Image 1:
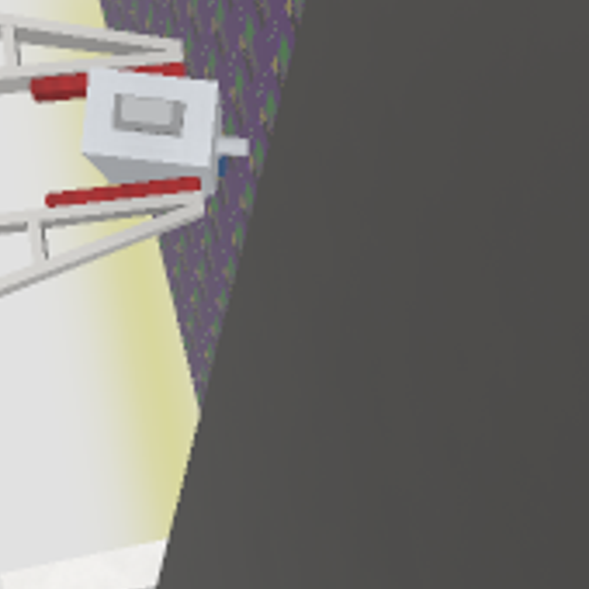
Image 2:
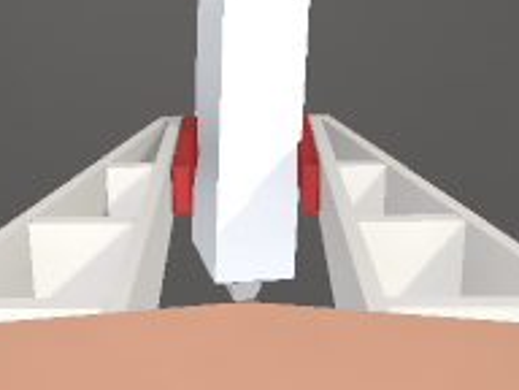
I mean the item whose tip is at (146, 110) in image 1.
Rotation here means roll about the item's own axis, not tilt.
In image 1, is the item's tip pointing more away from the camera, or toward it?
Toward
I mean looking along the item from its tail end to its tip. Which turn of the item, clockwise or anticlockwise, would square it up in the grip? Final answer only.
Clockwise
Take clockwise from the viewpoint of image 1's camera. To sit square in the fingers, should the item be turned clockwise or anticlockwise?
Anticlockwise
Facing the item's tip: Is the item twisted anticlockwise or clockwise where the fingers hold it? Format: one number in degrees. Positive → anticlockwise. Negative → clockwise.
-14.0
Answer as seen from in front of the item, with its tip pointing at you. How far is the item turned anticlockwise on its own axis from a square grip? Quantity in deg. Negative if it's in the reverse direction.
-14.0
